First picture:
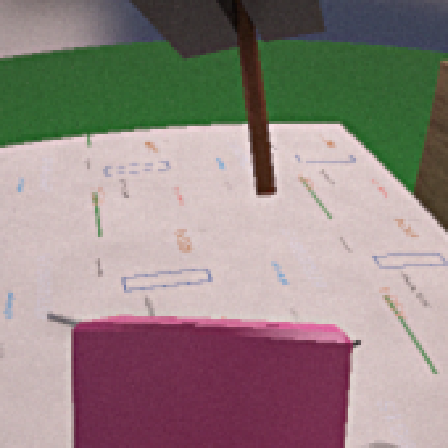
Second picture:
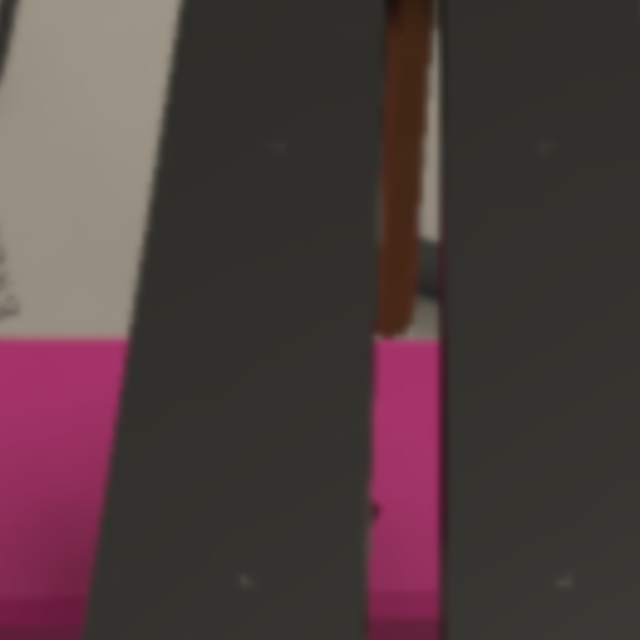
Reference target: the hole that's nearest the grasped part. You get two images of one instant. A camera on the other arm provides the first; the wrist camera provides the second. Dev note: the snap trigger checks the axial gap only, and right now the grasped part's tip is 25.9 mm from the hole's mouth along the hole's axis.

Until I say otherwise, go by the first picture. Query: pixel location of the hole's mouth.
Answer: (269, 325)

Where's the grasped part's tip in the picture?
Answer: (266, 194)

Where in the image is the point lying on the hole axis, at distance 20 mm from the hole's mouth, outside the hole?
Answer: (273, 224)

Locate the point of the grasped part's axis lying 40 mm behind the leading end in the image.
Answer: (243, 16)

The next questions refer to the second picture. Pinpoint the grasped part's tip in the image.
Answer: (390, 324)

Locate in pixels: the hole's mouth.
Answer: (358, 510)

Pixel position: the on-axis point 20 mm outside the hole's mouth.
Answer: (397, 368)

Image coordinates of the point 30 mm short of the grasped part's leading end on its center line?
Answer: (406, 71)

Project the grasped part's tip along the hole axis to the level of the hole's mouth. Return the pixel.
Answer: (340, 510)

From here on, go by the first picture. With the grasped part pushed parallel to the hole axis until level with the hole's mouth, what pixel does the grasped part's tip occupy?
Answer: (261, 325)

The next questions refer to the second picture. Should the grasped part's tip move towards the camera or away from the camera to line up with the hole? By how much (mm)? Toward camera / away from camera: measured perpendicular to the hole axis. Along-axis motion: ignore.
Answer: away, 0.5 mm

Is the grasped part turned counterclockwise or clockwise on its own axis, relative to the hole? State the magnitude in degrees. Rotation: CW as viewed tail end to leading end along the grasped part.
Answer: Unclear from this view: somewhere between 9° clockwise and 22° counterclockwise. I'd look again from closer, or from another side.

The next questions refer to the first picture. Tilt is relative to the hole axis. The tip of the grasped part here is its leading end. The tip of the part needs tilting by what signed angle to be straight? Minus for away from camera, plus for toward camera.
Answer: -2°

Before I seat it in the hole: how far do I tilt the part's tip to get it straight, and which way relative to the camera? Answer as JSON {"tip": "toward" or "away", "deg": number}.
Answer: {"tip": "away", "deg": 2}
